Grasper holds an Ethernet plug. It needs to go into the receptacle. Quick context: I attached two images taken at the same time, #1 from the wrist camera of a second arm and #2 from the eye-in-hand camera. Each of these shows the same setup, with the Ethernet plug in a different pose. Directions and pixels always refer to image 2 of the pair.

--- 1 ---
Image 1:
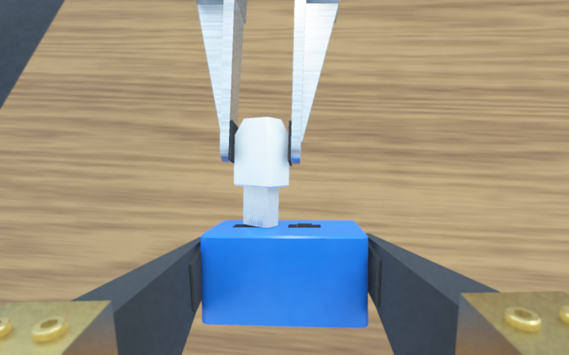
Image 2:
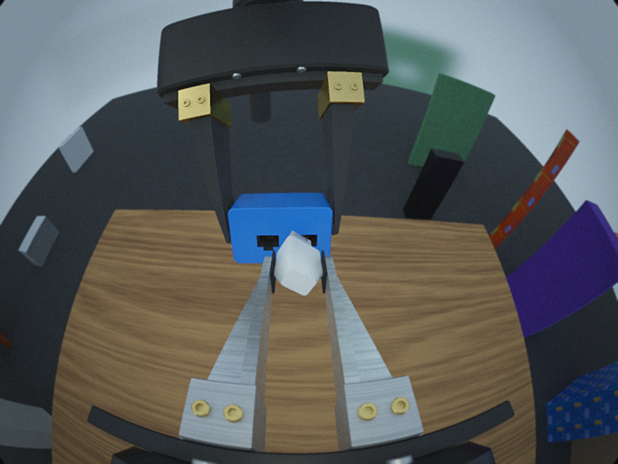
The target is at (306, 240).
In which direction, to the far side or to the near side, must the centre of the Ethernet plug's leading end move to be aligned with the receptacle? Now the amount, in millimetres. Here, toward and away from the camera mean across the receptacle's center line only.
far side, 1 mm
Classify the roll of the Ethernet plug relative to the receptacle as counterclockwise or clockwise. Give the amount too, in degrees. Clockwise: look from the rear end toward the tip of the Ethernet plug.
clockwise, 31.9°
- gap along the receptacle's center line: 0 mm

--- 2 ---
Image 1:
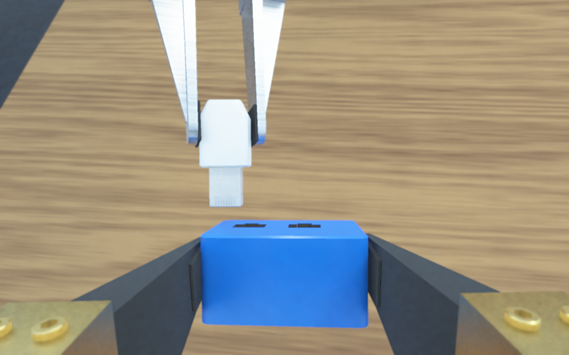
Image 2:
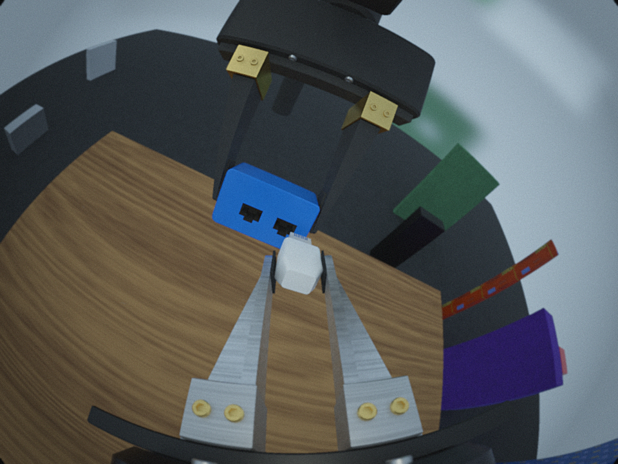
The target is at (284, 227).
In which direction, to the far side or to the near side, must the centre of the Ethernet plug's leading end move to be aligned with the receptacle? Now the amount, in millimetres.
near side, 4 mm
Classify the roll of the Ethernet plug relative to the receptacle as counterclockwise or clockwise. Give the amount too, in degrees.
counterclockwise, 3.7°
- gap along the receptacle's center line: 8 mm
